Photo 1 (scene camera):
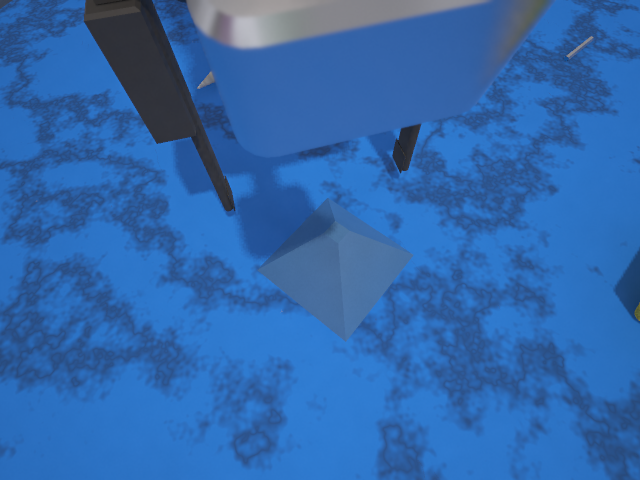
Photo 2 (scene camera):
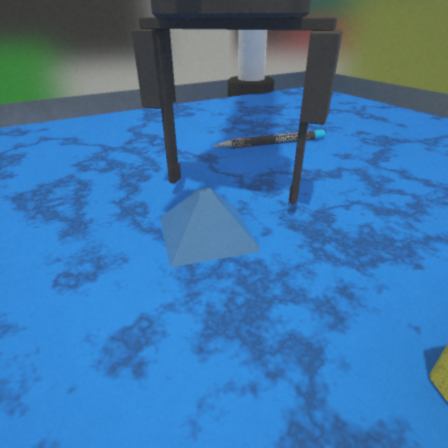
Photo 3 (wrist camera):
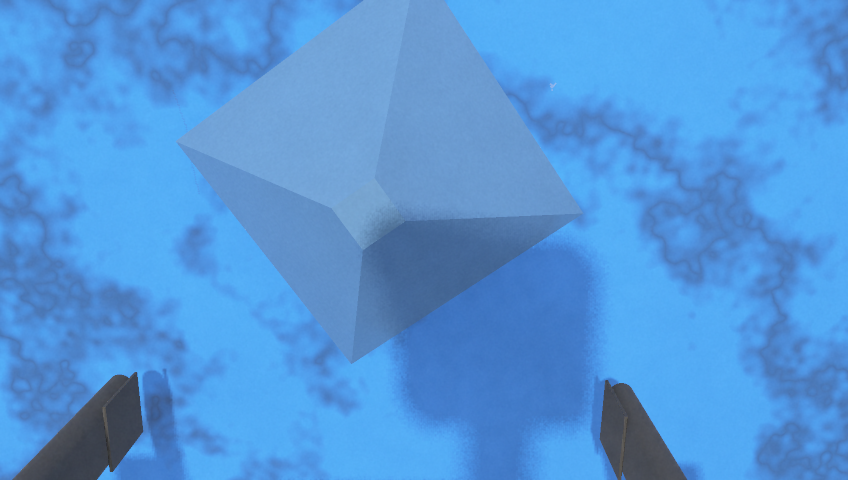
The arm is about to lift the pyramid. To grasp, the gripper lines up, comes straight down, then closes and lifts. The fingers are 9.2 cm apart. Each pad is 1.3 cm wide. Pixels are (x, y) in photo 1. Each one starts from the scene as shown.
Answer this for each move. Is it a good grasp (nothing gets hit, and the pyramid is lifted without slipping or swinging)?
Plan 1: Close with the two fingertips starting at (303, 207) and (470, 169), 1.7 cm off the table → No.
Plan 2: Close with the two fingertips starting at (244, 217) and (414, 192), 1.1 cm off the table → No.
